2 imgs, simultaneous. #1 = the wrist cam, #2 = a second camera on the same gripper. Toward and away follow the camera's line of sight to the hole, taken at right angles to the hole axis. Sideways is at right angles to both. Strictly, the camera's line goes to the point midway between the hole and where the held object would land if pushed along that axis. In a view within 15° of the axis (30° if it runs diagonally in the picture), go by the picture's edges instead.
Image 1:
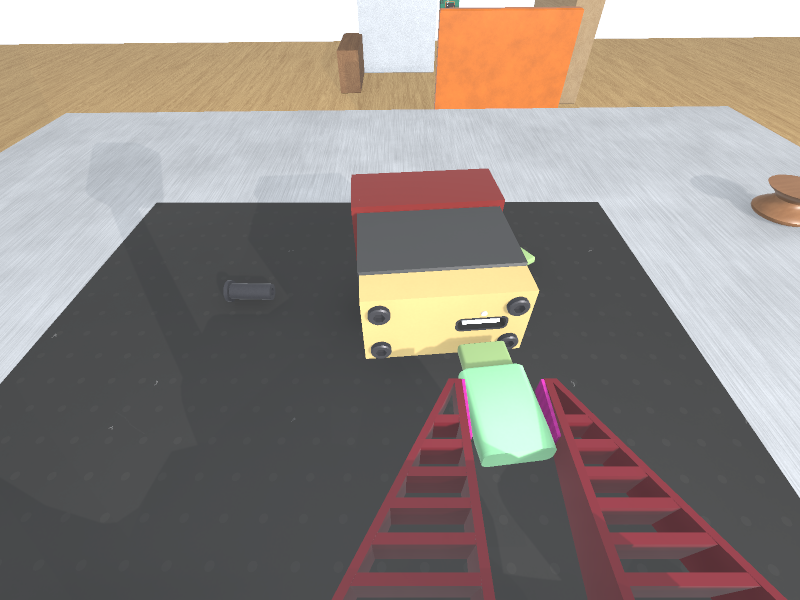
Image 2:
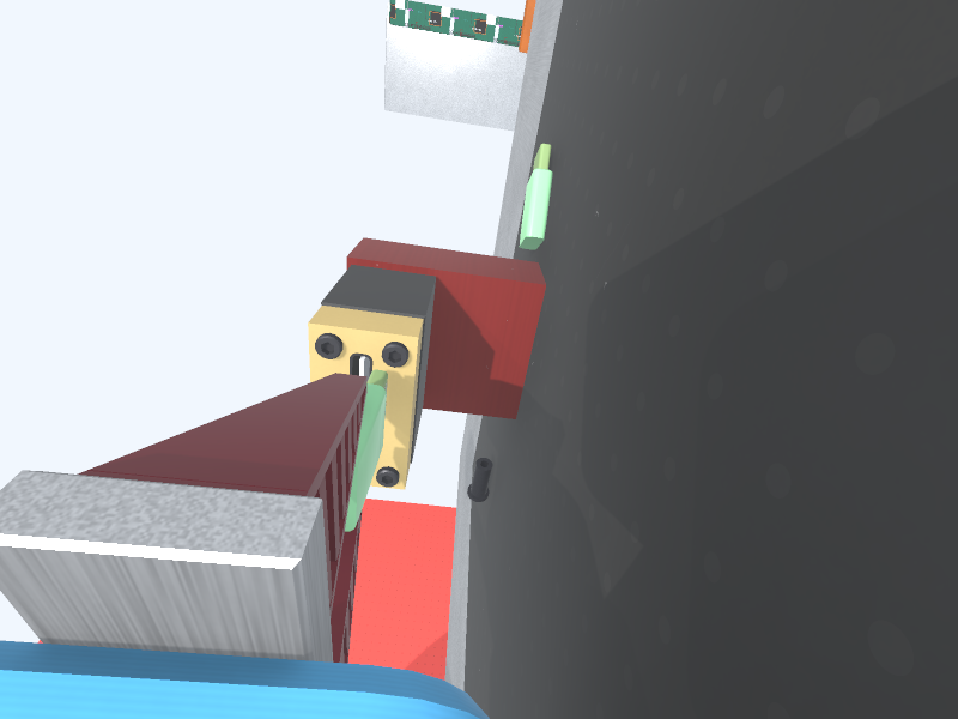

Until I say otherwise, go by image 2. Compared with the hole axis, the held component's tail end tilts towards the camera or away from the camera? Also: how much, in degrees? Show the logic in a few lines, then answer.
If it were straight, the held component would be seen about 36° from end-on
It's seen about 34° from end-on
Its tail end leans 36 - 34 = 2° towards the camera, so its tip points away from the camera
=> towards, 2°
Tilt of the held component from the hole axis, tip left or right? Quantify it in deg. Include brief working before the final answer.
Tip at (378, 394)
20 mm back along its center line: (359, 441)
If it were straight, that would be at (361, 443)
The difference has a component of 2.6 px left
At about 4.48 px/mm, that's 2.6 / 4.48 = 0.6 mm
Its tail end leans asin(0.6 / 20) = 2° that way, so its tip points right
=> right, 2°
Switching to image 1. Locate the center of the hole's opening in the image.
(481, 323)
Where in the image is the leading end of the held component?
(480, 346)
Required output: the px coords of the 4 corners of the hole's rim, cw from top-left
(458, 320), (507, 317), (504, 326), (456, 330)
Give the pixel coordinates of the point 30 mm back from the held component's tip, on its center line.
(510, 432)
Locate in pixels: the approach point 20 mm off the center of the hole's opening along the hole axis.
(498, 376)
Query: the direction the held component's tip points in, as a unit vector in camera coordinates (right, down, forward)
[-0.12, -0.69, 0.71]
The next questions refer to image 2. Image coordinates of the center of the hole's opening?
(360, 381)
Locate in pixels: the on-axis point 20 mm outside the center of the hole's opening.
(341, 426)
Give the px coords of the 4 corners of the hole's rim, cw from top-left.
(352, 354), (370, 357), (368, 405), (352, 403)
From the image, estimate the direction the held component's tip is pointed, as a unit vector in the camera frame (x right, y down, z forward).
[0.02, -0.46, 0.89]
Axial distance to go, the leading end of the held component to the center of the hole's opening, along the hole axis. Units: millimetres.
4.5 mm
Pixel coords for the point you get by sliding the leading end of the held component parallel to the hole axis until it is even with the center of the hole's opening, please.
(382, 385)
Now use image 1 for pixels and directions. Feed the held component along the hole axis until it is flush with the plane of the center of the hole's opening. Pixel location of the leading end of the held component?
(477, 335)
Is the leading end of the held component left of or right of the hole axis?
left
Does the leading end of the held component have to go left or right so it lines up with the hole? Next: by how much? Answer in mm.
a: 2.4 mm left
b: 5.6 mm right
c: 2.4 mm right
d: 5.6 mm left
c
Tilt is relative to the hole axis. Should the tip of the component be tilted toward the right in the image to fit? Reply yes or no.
yes
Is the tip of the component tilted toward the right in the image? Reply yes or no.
no
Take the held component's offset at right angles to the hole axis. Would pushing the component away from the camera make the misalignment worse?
Yes
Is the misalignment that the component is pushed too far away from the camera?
Yes
